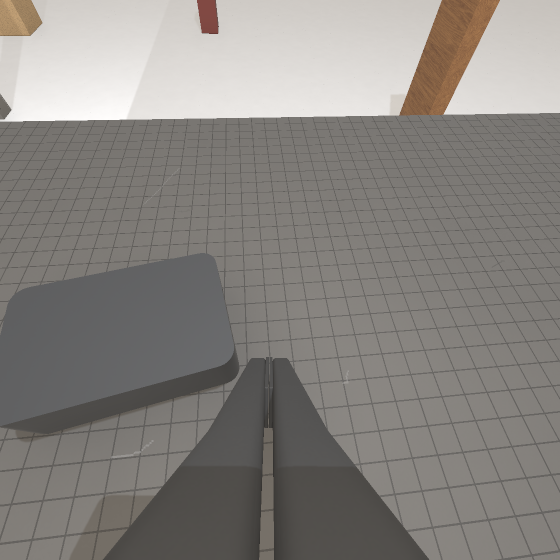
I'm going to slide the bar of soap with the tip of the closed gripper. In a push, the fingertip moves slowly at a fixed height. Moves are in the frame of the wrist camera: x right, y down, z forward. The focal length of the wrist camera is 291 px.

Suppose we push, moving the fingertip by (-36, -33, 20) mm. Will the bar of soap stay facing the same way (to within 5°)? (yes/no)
no
